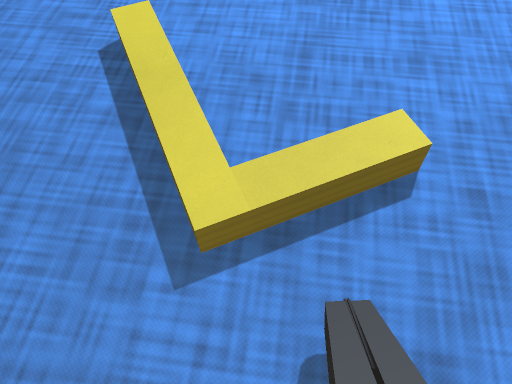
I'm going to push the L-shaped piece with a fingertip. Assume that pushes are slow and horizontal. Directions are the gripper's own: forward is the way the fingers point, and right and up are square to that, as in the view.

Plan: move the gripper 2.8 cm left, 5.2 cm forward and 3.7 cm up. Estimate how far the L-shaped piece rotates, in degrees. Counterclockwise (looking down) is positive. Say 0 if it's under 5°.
0

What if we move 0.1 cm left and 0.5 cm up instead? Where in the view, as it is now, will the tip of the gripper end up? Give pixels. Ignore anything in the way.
[343, 296]

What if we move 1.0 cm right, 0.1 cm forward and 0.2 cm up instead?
[382, 303]

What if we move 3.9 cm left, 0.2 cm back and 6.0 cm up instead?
[177, 92]
